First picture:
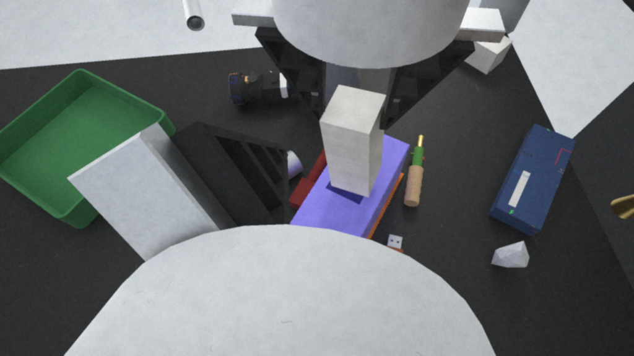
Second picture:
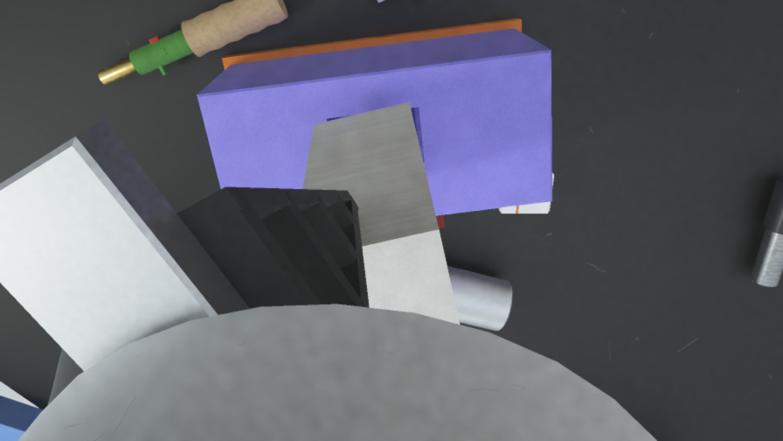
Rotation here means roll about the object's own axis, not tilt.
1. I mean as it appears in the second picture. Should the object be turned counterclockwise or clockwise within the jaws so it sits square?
counterclockwise
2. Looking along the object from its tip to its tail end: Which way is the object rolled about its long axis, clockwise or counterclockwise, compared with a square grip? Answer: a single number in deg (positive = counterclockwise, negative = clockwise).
17
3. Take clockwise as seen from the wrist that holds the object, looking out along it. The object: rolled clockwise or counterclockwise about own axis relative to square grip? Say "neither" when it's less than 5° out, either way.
clockwise
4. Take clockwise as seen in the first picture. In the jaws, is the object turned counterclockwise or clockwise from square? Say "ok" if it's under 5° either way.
clockwise
